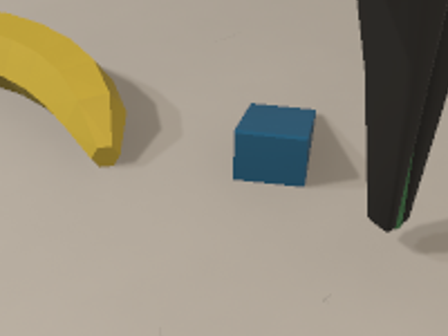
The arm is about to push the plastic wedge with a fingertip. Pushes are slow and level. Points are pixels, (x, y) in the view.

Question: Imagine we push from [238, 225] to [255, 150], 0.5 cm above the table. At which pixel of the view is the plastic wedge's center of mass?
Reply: [275, 139]

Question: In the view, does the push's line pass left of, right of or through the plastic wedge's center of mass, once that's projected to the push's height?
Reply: Left of it

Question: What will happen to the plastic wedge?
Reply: It slides, and turns clockwise by about 25° (seen from above).
